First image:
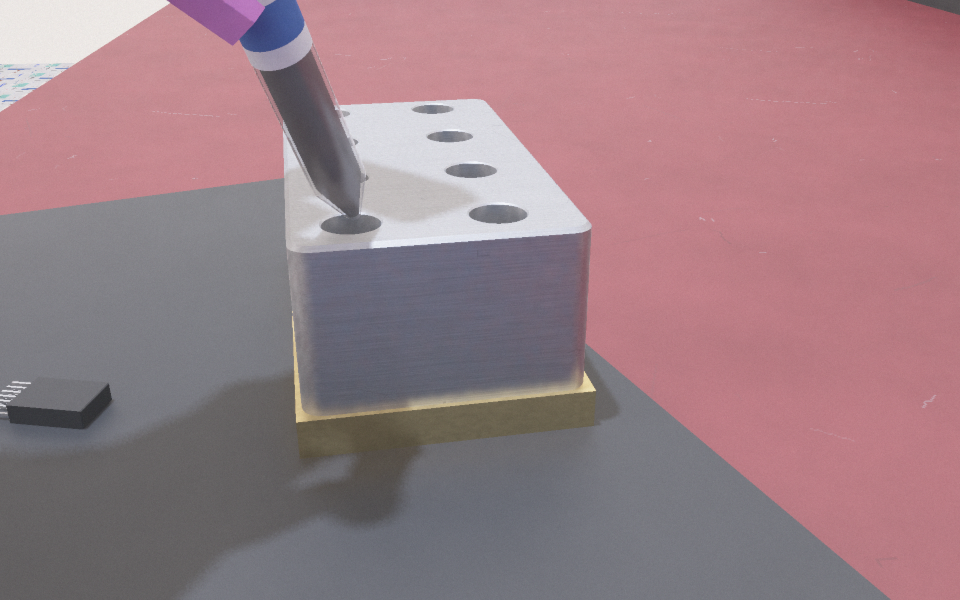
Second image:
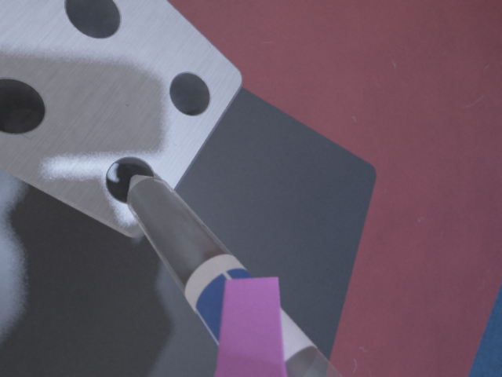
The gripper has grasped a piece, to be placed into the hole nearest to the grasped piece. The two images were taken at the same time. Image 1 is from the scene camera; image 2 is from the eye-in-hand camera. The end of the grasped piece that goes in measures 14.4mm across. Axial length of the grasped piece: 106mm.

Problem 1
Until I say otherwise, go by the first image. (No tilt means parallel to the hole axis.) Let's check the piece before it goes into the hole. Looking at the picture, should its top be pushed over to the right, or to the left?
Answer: Right
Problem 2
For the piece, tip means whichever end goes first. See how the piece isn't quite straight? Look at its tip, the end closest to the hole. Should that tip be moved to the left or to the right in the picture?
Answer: Left
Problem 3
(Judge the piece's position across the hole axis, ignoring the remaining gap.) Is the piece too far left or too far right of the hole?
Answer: right
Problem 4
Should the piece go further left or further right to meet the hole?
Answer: left
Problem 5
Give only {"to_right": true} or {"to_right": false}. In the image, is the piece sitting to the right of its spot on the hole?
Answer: {"to_right": true}
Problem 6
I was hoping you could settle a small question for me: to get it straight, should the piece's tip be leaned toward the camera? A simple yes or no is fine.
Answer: Yes
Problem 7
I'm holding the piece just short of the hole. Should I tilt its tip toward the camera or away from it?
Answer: Toward the camera.
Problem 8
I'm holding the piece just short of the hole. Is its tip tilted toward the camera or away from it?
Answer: Away from the camera.
